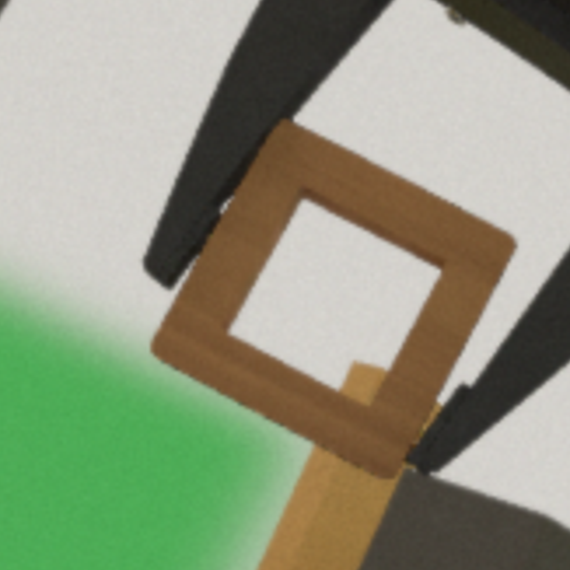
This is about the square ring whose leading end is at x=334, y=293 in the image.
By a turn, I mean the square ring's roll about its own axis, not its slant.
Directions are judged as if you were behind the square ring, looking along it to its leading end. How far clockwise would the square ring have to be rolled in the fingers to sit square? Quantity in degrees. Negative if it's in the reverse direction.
-8
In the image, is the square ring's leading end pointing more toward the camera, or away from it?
toward
